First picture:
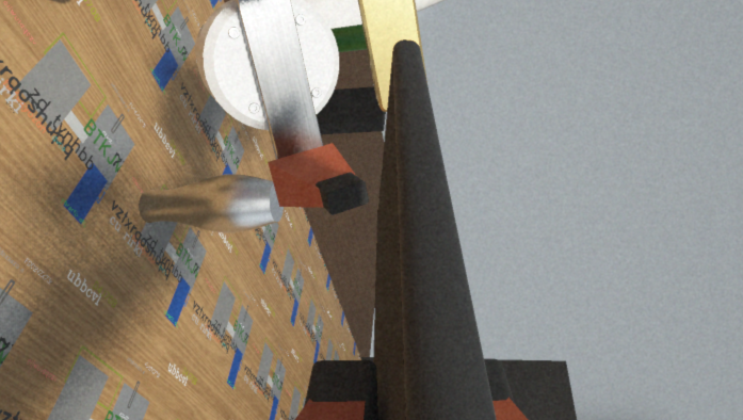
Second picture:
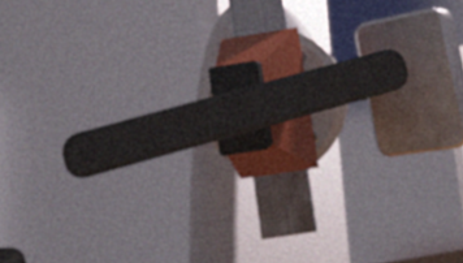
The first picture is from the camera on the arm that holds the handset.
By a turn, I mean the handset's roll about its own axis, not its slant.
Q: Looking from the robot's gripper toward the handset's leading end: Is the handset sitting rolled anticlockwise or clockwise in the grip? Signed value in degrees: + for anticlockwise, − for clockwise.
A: -7

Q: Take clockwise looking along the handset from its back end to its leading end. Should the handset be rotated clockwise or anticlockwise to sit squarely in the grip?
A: anticlockwise
